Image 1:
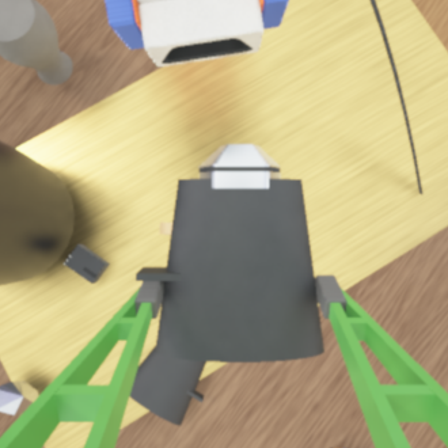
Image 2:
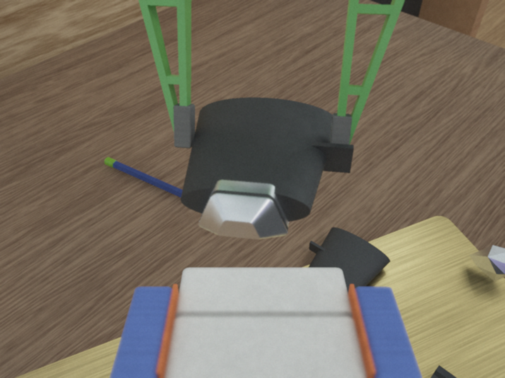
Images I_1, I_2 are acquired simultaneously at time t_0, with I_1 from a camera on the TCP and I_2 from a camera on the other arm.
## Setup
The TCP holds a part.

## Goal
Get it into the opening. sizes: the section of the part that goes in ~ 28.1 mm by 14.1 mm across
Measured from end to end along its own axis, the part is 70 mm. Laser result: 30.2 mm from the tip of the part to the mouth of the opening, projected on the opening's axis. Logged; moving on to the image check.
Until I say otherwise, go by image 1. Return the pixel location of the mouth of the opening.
(206, 50)

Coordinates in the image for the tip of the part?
(240, 145)

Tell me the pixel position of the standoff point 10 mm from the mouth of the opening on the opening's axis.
(211, 83)

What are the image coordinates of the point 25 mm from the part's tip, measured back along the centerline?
(239, 220)

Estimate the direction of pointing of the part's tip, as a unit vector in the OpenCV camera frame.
[0.00, -1.00, -0.06]

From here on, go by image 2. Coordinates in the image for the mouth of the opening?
(262, 299)

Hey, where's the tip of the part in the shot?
(238, 229)

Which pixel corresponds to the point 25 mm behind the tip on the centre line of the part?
(251, 180)

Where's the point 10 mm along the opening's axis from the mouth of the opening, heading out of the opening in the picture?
(261, 267)

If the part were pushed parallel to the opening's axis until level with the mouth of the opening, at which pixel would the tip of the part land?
(234, 312)

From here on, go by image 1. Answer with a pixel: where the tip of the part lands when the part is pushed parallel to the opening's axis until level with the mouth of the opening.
(226, 51)

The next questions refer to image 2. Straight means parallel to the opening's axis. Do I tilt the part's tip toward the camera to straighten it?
Yes.

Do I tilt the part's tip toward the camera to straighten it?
Yes.

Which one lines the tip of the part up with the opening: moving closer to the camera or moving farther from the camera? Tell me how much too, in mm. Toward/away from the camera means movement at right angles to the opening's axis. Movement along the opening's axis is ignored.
4.6 mm closer

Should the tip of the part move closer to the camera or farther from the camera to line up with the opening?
Closer
